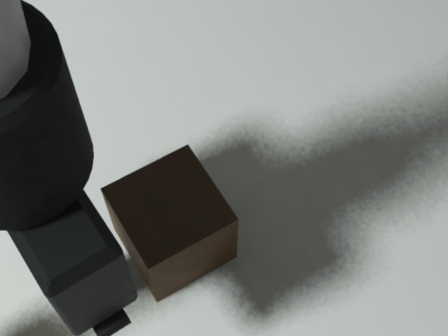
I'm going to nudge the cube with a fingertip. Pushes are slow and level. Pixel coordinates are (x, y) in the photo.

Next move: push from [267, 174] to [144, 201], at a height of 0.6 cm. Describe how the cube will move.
It slides, and turns counterclockwise by about 45° (seen from above).
